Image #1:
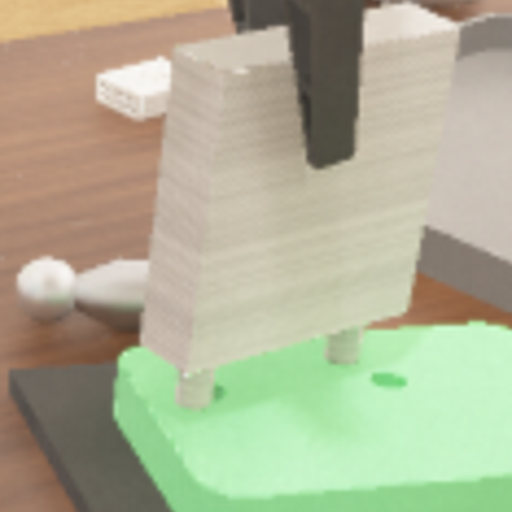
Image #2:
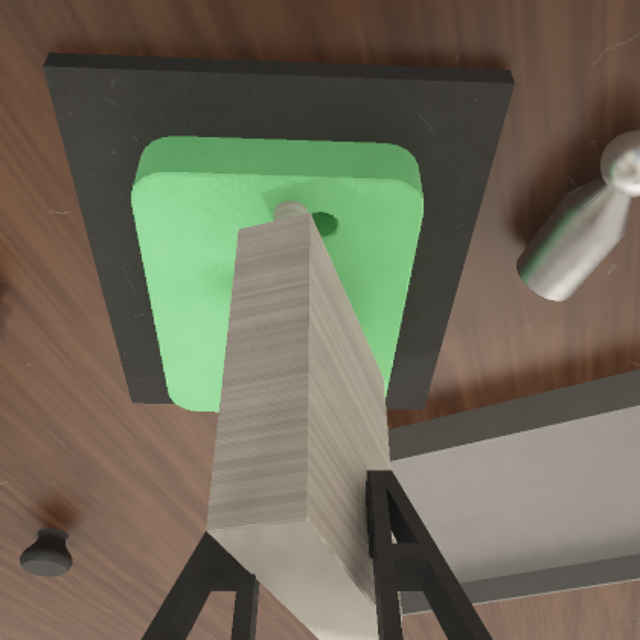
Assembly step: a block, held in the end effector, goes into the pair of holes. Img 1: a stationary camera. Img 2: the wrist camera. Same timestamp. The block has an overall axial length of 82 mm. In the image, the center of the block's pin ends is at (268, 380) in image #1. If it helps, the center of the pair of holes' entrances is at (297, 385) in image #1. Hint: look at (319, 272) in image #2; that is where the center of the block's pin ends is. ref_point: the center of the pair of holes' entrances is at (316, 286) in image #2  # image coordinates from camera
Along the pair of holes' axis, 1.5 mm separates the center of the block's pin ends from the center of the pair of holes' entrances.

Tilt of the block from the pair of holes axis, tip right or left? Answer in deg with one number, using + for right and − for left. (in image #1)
0

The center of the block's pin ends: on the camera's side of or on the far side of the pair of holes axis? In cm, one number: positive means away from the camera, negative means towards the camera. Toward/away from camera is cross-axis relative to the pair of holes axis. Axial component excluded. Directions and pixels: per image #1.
-0.3

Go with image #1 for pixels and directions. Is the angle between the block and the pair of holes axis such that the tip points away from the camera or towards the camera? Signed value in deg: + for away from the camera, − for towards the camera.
0

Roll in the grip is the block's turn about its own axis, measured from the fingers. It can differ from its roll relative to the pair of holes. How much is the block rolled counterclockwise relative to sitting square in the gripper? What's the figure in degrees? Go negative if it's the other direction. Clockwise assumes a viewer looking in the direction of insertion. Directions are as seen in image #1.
18

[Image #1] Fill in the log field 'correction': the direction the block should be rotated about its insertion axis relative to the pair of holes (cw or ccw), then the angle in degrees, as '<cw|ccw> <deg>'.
cw 20

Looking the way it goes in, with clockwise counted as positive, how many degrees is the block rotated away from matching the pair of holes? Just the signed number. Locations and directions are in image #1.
-20
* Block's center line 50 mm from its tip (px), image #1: (299, 179)
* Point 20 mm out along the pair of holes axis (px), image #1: (310, 308)
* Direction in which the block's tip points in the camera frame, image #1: [-0.07, 0.80, 0.60]
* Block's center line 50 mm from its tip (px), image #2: (320, 441)
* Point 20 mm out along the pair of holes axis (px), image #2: (316, 345)
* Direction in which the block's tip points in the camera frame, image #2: [0.00, -0.72, 0.69]
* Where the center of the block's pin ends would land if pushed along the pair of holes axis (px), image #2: (319, 268)
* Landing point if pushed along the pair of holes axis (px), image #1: (267, 386)
